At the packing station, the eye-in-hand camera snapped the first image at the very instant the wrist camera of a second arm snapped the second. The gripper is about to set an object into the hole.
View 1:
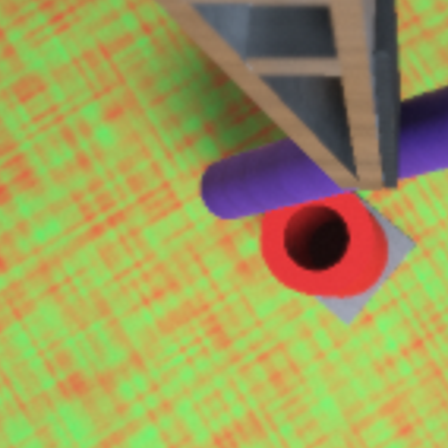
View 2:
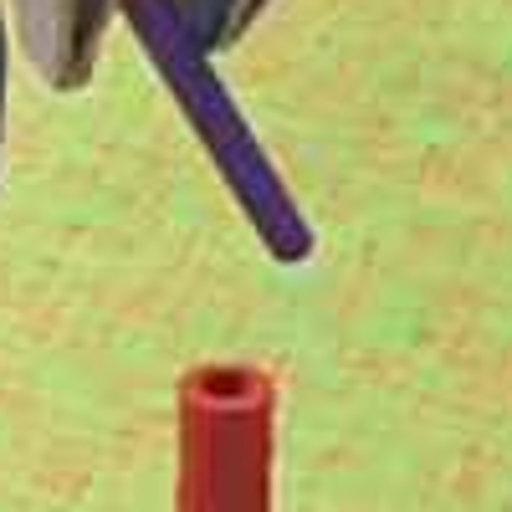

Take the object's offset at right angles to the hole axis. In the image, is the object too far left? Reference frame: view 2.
No

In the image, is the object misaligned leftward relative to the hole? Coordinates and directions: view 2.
No

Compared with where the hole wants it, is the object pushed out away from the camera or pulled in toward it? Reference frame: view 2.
Pushed out

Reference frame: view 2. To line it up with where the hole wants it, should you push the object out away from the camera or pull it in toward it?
Pull in

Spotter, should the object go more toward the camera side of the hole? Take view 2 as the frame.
Yes

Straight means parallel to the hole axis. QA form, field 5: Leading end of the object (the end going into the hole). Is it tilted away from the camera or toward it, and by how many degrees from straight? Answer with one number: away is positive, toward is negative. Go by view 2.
24°

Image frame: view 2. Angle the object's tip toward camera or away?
toward

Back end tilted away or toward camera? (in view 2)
toward

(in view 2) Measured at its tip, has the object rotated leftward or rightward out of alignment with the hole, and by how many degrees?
Rightward, 23°
